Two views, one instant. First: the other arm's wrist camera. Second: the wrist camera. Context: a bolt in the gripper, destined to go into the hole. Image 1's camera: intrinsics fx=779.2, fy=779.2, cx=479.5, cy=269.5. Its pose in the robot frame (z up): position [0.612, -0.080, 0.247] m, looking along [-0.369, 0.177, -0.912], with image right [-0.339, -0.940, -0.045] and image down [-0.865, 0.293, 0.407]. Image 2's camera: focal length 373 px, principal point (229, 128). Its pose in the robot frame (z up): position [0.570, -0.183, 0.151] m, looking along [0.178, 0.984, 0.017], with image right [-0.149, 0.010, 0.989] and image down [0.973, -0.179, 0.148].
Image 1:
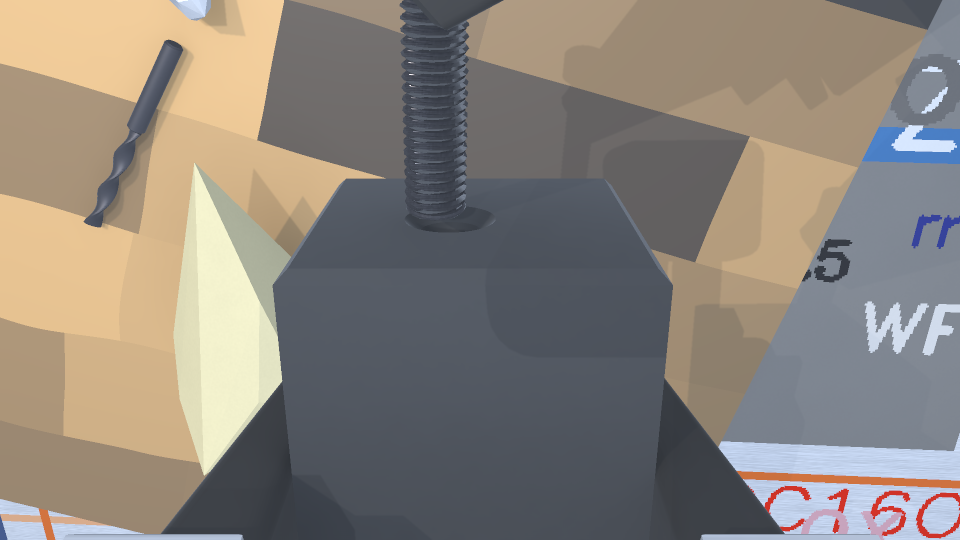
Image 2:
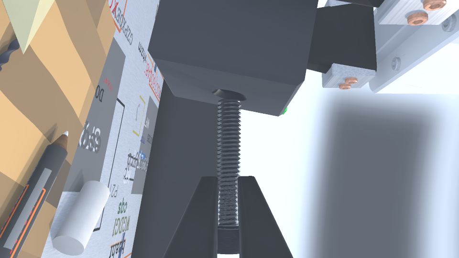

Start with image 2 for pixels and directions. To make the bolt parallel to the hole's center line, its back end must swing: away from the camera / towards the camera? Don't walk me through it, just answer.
Away
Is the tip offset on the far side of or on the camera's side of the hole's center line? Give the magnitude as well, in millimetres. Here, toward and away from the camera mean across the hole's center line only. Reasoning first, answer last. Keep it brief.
Image 2: tip at (229, 101), hole at (229, 95)
Image 1: tip at (435, 207), hole at (450, 218)
Let g be the gap along the axis, d the offset away from image 2's camera, and s the offset to the right in image 2
s ≈ 0.4 mm
In image 2 it looks 1.9 mm out along the axis: 0.97 g + 0.25 d = 1.9
In image 1 it looks -1.9 mm across the axis (right is positive): -1.0 d - 0.09 s = -1.9
Solving: g = 1.5 mm, d = 1.9 mm
So: 1.9 mm to the far side
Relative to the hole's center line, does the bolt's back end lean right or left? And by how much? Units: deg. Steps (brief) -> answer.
Tip at (229, 101)
30 mm back along its center line: (227, 192)
If it were straight, that would be at (211, 190)
The difference has a component of 16.9 px right
At about 3.14 px/mm, that's 16.9 / 3.14 = 5.4 mm
Its back end leans asin(5.4 / 30) = 10° that way, so its tip points left
So: 10 deg right
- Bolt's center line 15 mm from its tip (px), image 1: (435, 95)
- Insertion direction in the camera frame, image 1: [0.00, 0.93, 0.36]
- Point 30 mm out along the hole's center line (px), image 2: (210, 185)
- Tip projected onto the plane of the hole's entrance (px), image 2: (230, 96)
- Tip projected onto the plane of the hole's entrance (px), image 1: (436, 219)
